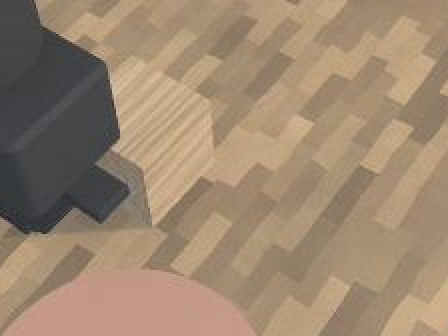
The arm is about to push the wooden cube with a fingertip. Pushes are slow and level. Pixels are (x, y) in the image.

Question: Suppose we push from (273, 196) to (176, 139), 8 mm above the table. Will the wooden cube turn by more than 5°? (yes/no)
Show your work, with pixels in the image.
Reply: In the image, it goes mostly left.
The center of mass is at (141, 141). Projected to the push's height, it's at (145, 159).
The push's line passes above the center of mass.
Pushing left, above the center of mass, turns it counterclockwise.
Answer: yes
